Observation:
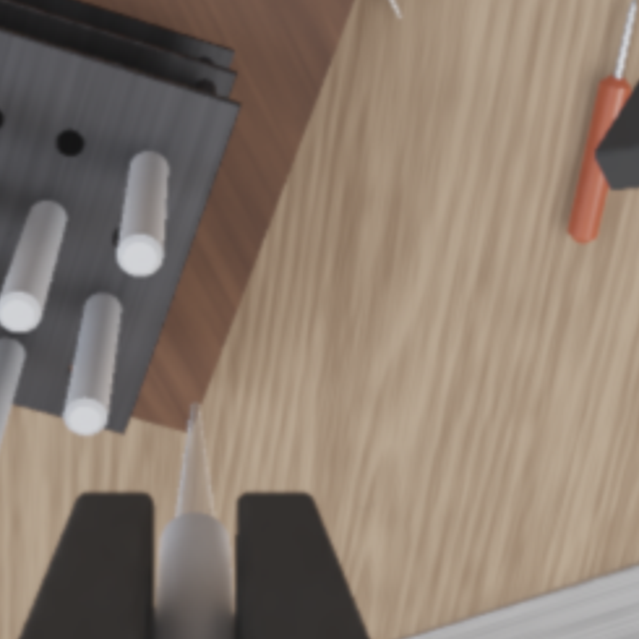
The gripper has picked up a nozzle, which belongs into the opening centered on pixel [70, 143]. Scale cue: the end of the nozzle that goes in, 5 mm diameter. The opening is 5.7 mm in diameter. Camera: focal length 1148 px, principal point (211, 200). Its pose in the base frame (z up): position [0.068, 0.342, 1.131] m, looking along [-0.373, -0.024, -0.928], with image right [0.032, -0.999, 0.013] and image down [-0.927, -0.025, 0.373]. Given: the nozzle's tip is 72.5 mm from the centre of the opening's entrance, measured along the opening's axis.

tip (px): (195, 405)
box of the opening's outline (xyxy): [55, 129, 84, 156]
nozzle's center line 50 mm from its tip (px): (194, 583)
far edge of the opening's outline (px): (68, 156)
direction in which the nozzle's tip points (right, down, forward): [-0.01, -0.18, 0.98]
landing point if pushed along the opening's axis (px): (195, 210)
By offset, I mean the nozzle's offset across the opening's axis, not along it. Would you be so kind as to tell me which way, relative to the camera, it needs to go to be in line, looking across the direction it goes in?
Toward the camera
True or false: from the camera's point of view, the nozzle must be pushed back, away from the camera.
False
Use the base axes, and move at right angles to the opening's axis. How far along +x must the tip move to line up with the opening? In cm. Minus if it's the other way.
1.36
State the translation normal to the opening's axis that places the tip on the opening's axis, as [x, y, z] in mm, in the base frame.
[13.6, 24.9, 0.0]
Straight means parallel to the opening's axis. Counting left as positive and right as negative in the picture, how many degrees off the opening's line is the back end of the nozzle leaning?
2°
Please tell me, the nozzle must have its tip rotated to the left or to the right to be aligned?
To the left.
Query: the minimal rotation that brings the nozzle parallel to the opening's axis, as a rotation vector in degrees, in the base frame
[0, -12, 0]
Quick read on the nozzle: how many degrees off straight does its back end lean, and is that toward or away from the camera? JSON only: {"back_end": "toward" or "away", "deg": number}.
{"back_end": "toward", "deg": 11}
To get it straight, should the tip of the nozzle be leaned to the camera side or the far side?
Lean it 11° to the camera side.
